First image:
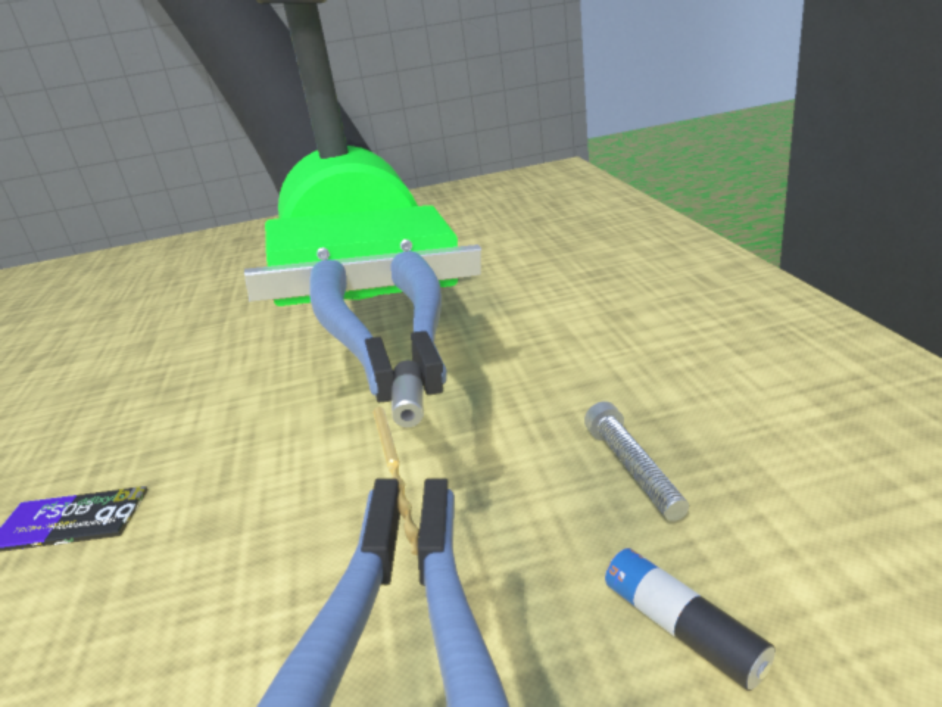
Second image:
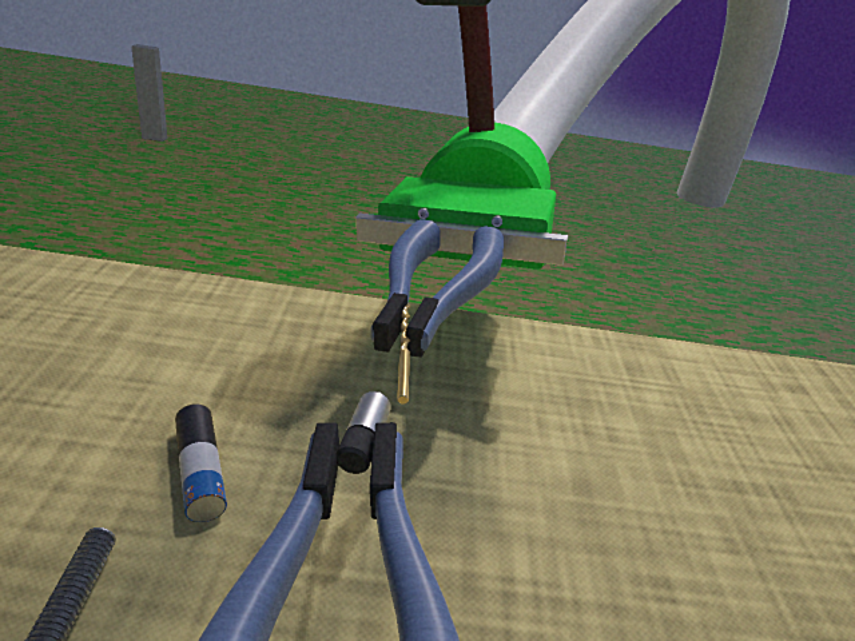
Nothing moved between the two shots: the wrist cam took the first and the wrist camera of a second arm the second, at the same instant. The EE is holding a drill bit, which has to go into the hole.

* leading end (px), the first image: [378, 411]
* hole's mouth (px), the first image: [407, 415]
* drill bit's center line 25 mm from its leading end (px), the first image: [394, 466]
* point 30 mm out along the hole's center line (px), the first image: [407, 486]
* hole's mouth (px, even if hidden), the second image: [375, 404]
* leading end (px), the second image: [402, 400]
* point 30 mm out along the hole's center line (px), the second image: [398, 347]
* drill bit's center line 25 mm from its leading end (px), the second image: [404, 351]
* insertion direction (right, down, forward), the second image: [-0.18, 0.49, -0.85]
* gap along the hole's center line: 0.4 mm
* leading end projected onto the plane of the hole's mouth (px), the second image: [402, 401]
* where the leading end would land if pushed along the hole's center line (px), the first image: [378, 410]
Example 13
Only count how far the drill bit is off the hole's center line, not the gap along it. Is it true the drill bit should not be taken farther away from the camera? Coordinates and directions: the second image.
No
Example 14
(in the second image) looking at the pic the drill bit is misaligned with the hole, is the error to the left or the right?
to the right
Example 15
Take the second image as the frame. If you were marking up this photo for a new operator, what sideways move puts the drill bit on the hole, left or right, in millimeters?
Left, 6.8 mm
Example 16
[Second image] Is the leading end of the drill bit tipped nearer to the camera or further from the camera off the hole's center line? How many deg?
4 deg nearer
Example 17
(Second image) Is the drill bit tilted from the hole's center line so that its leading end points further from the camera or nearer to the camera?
nearer
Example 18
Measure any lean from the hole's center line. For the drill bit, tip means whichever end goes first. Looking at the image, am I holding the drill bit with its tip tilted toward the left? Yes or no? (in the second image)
No
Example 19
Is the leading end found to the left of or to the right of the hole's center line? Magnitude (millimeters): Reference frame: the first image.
8.0 mm left
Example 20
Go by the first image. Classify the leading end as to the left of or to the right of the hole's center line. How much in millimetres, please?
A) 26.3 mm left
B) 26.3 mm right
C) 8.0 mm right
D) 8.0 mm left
D
